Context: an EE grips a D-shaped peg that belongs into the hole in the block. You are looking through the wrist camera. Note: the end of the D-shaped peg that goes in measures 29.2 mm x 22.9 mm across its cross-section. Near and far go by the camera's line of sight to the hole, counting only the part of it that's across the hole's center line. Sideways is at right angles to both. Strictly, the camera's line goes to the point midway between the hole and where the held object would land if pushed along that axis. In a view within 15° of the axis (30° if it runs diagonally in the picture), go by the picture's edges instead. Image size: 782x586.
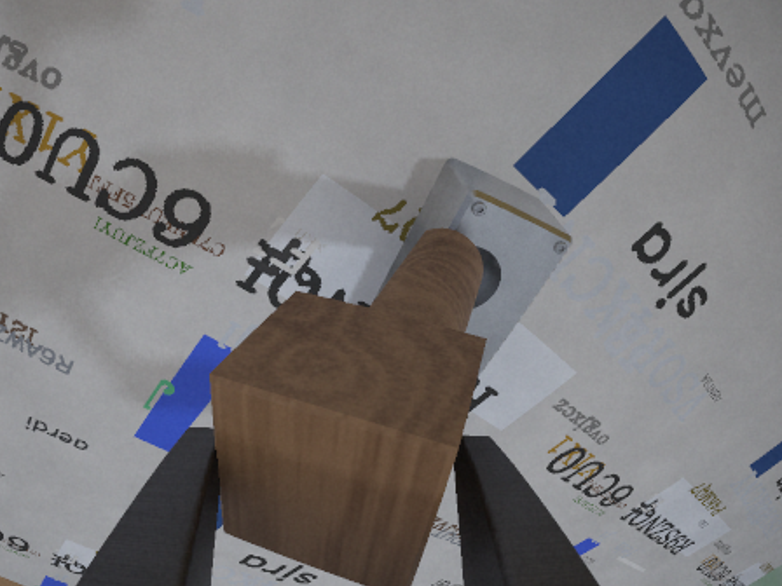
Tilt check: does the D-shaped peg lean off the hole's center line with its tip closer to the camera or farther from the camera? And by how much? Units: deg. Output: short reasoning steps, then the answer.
Tip at (443, 266)
50 mm back along its center line: (411, 326)
If it were straight, that would be at (476, 356)
The difference has a component of 41.1 px closer to the camera
At about 2.73 px/mm, that's 41.1 / 2.73 = 15.1 mm
Its rear end leans asin(15.1 / 50) = 18° that way, so its tip points farther from the camera
Answer: 18° farther
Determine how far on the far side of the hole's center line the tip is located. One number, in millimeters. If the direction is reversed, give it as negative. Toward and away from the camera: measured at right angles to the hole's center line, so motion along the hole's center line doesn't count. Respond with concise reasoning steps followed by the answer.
Tip at (443, 266), hole at (464, 279)
Gap along the axis ≈ 6.4 mm
Pushed straight in, it lands at (439, 258)
Its miss has a component of 28.8 px closer to the camera
Scale that way ≈ 2.23 px/mm
Offset = 28.8 / 2.23 = 12.9 mm
Answer: -12.9
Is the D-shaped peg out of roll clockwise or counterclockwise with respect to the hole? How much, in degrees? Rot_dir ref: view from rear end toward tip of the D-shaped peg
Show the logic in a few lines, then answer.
Across its tip, its midline runs from (412, 259) to (474, 274)
Matched to the hole, that would run from (415, 251) to (470, 283)
So it's rolled about 18° counterclockwise
Answer: 18° counterclockwise
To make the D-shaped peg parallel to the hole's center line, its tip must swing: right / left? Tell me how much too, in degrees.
16° left
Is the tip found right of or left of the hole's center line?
Left
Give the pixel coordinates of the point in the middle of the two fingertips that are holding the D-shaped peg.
(341, 439)
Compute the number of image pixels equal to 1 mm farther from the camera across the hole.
2.2
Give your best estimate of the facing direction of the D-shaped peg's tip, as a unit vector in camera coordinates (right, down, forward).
[0.39, -0.55, 0.74]
